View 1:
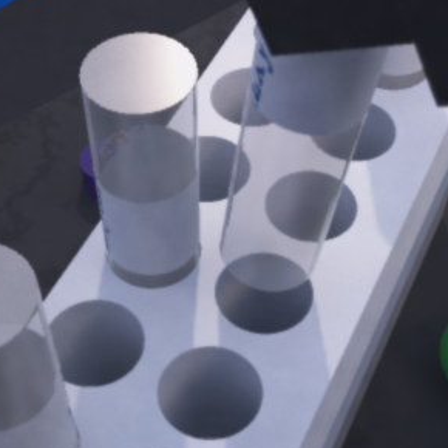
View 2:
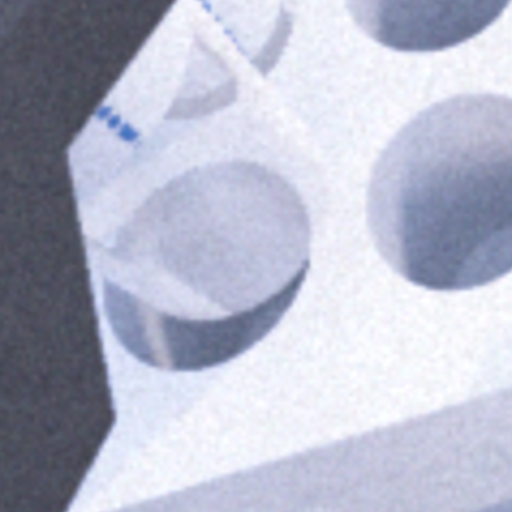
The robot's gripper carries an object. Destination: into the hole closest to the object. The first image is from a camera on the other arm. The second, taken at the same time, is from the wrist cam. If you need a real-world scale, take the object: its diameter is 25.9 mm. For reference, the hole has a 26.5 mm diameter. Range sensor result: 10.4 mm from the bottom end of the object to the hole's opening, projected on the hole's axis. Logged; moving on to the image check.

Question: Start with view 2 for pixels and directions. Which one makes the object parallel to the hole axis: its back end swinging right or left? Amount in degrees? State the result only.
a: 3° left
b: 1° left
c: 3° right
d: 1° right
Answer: a
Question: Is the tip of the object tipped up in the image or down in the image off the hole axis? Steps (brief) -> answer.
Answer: Tip at [226, 210]
30 mm back along its center line: [148, 143]
If it were straight, that would be at [142, 118]
The difference has a component of 25.4 px down in the image
At about 9.22 px/mm, that's 25.4 / 9.22 = 2.8 mm
Its back end leans asin(2.8 / 30) = 5° that way, so its tip points up in the image
So: up
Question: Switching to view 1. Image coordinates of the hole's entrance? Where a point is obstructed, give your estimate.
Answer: [263, 292]
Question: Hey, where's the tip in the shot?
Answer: [268, 251]
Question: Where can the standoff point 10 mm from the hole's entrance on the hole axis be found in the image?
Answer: [265, 270]
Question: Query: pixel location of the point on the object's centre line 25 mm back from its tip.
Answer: [283, 191]
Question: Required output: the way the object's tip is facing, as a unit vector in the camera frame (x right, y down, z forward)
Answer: [-0.08, 0.56, 0.83]
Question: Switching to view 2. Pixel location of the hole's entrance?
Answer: [208, 261]
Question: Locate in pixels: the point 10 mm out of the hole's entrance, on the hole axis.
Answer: [183, 236]
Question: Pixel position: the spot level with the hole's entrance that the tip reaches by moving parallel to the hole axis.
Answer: [250, 237]
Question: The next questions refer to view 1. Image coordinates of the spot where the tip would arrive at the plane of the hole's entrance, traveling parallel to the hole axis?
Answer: [266, 275]
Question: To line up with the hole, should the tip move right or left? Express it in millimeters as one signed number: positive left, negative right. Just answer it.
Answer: 0.3
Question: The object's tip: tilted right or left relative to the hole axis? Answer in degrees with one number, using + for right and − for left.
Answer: -6
